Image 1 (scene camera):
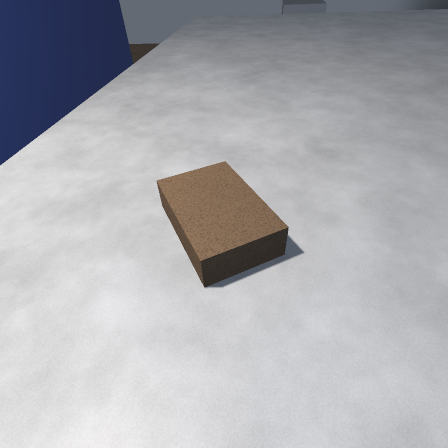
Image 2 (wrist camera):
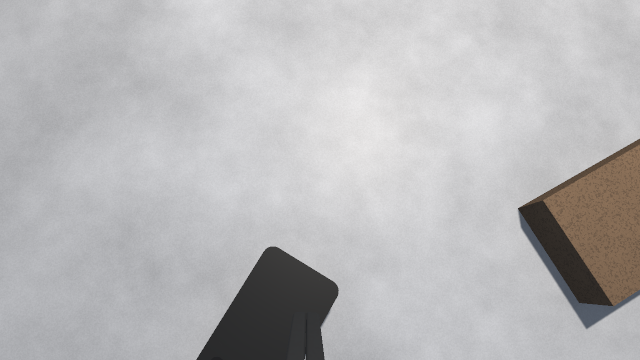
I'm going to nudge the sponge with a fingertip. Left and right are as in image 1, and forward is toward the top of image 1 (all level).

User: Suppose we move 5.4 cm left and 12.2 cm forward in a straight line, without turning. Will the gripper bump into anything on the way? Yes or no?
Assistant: No
